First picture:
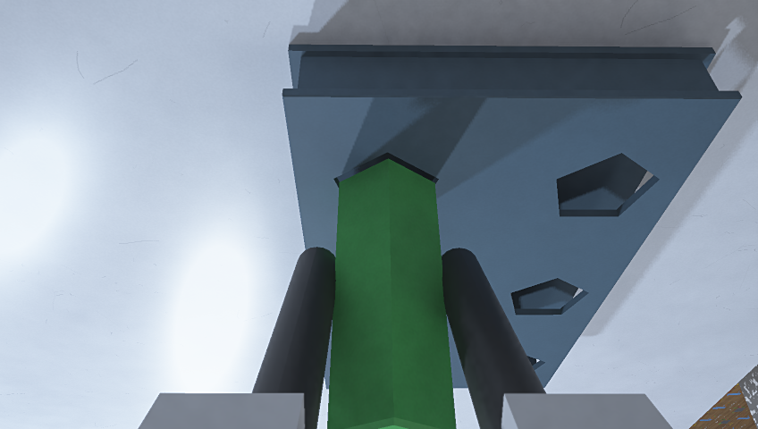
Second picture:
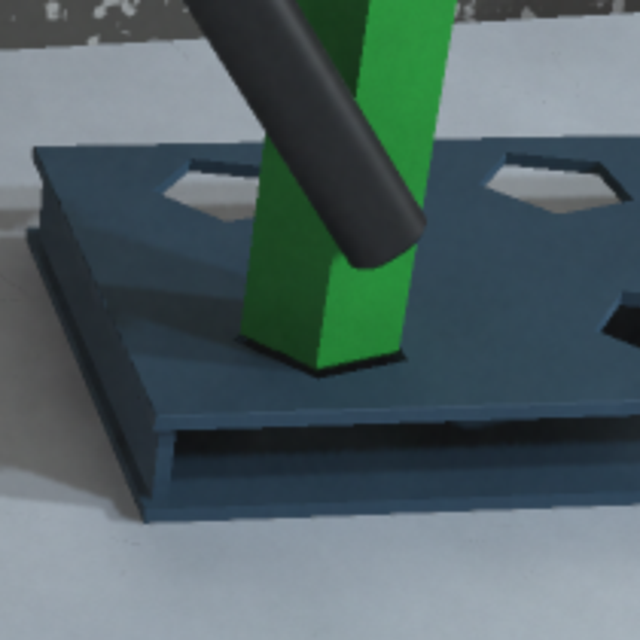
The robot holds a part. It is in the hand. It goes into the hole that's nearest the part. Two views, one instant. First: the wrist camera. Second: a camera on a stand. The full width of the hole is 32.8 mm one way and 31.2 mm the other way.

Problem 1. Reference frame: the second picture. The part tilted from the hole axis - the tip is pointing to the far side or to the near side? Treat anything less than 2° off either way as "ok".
ok

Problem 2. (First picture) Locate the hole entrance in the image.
x=385, y=189

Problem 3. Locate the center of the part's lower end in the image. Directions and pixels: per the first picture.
x=386, y=189

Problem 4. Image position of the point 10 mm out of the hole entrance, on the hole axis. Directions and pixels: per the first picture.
x=386, y=214

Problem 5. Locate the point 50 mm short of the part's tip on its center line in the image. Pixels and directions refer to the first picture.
x=389, y=334

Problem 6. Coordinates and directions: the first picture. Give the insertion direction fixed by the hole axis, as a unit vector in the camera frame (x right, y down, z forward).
[-0.01, -0.79, 0.61]

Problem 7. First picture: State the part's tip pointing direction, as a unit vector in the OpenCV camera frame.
[-0.01, -0.79, 0.61]

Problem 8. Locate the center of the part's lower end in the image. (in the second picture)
x=319, y=335

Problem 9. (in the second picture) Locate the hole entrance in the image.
x=321, y=337

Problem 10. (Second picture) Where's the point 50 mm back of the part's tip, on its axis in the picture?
x=356, y=82

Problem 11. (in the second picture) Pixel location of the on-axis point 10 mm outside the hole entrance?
x=328, y=289

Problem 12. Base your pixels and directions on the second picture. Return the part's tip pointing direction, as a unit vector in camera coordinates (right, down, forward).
[-0.03, 0.81, 0.59]

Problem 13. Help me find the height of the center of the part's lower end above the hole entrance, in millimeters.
0 mm

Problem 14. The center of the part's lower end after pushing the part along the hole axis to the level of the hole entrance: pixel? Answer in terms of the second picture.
x=319, y=337

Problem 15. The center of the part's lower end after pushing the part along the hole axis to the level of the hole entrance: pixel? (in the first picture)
x=386, y=189
